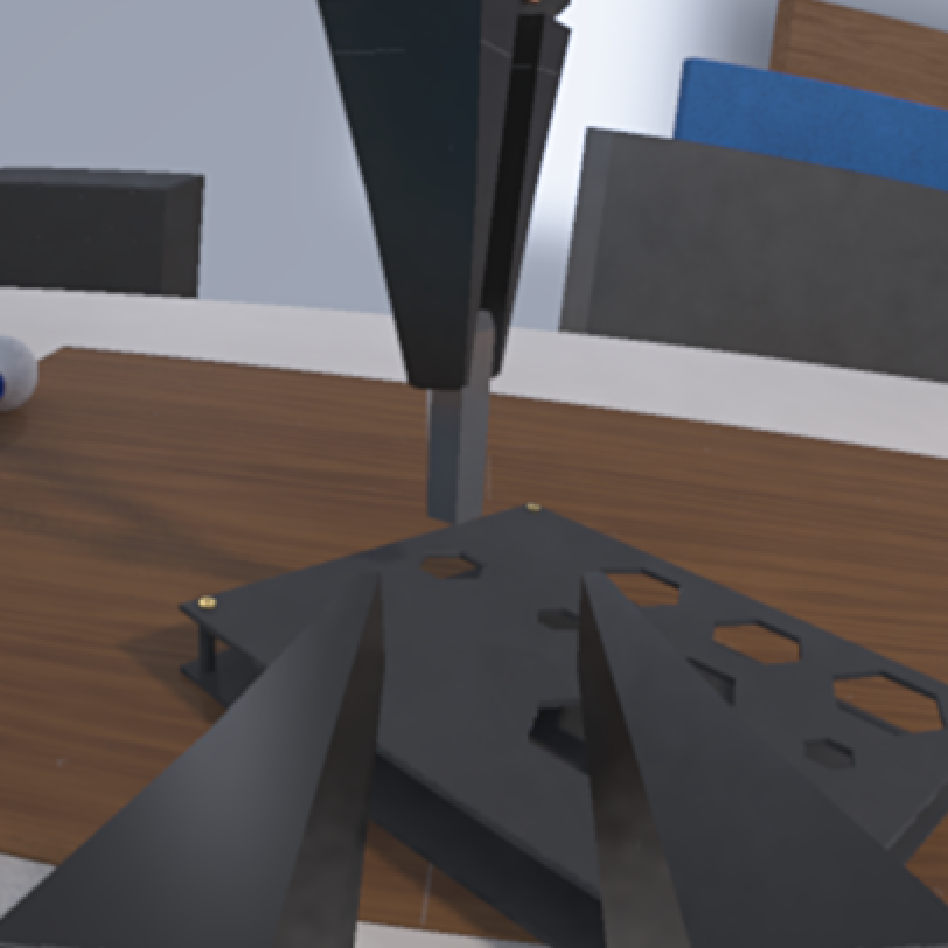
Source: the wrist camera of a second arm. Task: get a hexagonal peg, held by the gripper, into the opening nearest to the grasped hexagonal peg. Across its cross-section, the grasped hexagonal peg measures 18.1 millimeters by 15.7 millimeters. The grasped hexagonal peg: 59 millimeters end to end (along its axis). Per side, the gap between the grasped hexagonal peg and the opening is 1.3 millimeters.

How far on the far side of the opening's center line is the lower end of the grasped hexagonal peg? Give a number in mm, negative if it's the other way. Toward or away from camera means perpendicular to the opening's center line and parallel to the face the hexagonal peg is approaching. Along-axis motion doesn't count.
-6.2
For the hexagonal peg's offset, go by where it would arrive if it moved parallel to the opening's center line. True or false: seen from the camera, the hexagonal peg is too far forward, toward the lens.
True
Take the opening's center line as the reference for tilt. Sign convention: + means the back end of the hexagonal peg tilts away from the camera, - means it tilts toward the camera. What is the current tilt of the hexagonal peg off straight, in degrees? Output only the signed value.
-15
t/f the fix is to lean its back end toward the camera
false
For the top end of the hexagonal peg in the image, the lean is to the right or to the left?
left
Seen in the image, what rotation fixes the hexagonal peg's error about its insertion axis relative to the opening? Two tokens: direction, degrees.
clockwise 21
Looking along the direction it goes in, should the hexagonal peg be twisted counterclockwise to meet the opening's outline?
No.
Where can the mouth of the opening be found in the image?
(451,564)
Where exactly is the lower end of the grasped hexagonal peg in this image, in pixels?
(452,506)
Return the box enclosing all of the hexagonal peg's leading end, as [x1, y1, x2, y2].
[424, 489, 481, 524]
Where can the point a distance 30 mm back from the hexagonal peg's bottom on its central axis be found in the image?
(457,417)
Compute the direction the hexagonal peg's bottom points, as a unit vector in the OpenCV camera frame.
[-0.05, 0.79, 0.61]
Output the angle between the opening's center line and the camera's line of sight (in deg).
66°
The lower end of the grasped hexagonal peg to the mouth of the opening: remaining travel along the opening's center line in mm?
20.9 mm
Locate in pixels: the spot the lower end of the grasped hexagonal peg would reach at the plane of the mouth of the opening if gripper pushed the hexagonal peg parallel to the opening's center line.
(445,572)
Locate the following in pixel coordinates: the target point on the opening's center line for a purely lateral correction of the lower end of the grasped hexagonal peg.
(458,499)
